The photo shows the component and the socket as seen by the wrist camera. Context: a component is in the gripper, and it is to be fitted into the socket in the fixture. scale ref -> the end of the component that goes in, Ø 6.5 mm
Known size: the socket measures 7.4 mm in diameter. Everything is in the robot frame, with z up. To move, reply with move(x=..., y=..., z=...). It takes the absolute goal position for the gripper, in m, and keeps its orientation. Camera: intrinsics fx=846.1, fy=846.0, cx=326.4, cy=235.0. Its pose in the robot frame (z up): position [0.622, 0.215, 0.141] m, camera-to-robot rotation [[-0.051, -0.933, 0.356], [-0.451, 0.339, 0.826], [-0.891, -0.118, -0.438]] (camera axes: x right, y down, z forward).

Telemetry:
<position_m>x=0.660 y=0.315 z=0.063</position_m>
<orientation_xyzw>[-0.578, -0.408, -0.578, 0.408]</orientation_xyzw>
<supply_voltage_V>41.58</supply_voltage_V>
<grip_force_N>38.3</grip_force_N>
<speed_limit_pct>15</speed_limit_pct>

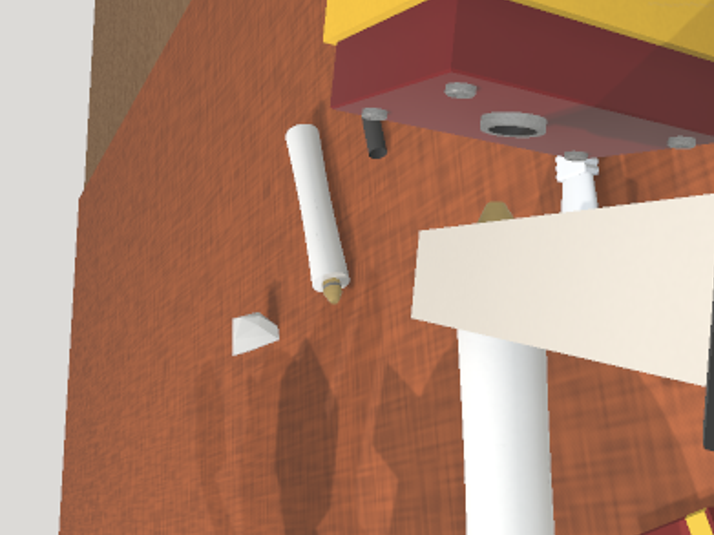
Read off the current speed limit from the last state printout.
15%
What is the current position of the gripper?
x=0.660 y=0.315 z=0.063
